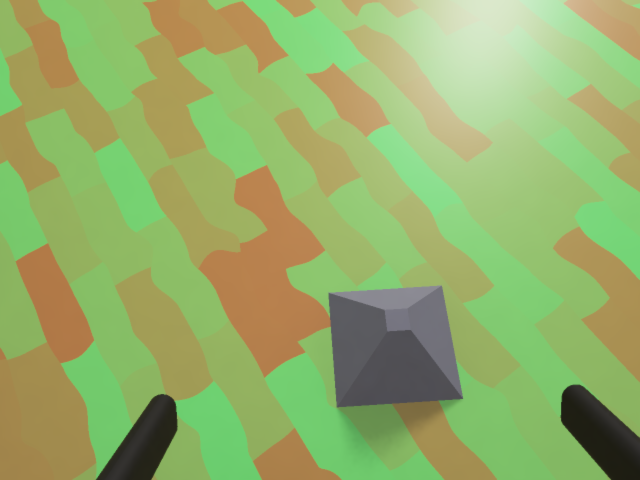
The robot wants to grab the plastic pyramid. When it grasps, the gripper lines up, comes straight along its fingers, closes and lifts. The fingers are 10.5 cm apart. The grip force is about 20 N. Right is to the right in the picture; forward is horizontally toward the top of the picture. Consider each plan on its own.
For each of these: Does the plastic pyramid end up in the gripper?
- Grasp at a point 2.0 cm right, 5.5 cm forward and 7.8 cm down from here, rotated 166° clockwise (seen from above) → No.
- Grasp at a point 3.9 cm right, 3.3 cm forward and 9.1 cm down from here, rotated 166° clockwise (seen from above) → No.
